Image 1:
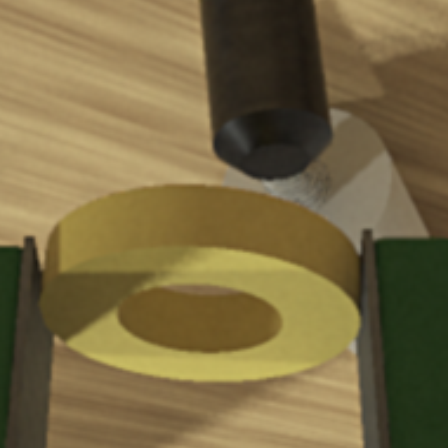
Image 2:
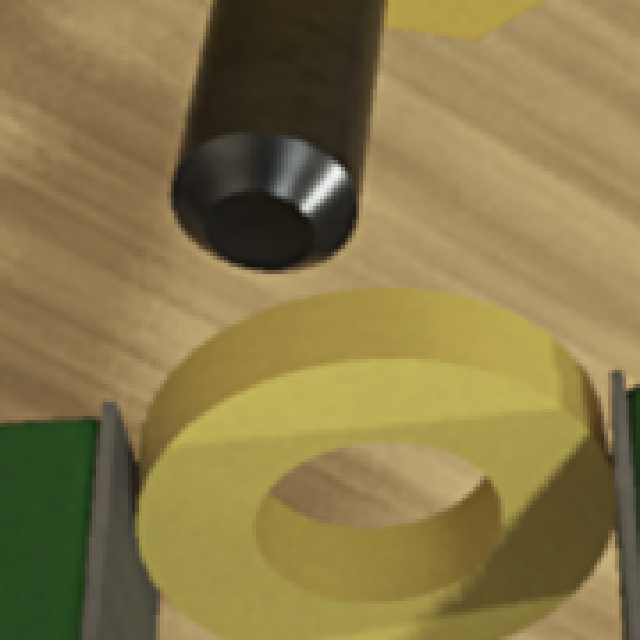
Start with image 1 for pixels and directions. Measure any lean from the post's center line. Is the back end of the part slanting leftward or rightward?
It slants leftward.

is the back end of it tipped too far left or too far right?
left

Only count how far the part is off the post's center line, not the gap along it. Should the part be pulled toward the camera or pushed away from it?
pushed

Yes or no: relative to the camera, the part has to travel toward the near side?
No

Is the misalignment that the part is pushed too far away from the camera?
No

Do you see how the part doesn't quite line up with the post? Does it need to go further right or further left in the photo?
It needs to go further right.
